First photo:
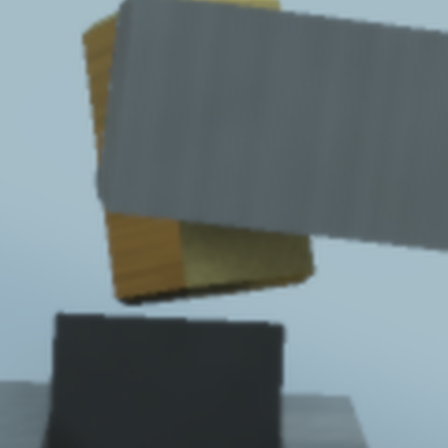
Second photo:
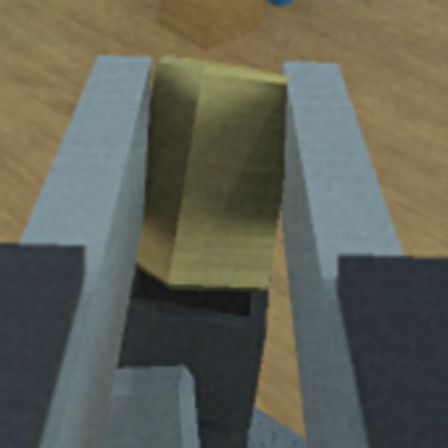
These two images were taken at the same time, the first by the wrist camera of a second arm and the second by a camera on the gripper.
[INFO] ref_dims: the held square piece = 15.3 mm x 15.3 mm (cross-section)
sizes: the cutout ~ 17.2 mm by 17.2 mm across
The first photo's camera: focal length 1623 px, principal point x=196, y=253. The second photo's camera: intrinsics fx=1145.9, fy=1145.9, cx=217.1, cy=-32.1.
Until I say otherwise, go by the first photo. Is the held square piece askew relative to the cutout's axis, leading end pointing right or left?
Right
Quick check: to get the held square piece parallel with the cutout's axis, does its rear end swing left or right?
Right
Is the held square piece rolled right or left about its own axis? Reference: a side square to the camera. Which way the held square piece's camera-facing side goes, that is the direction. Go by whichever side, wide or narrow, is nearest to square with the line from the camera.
Right
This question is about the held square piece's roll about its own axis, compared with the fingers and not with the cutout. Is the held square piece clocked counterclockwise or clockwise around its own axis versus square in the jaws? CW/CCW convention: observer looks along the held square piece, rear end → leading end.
Counterclockwise
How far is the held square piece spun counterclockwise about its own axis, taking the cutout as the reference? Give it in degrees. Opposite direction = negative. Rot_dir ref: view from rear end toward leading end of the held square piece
29
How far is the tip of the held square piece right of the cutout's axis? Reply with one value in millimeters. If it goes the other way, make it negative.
4
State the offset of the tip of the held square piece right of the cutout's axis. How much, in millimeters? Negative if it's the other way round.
4
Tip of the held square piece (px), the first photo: x=214, y=295
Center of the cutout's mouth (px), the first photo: x=170, y=318
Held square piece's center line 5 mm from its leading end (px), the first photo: x=208, y=247
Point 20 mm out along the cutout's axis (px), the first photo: x=178, y=125
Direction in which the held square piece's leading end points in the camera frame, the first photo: [0.12, 0.99, -0.04]
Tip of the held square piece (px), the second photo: x=193, y=277
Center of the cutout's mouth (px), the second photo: x=193, y=282
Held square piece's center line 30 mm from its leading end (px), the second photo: x=227, y=67
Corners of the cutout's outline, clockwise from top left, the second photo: x=142, y=251, x=253, y=270, x=249, y=317, x=126, y=296
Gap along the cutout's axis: 3 mm
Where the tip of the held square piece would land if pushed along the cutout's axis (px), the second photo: x=190, y=295
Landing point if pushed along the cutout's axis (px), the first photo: x=213, y=320
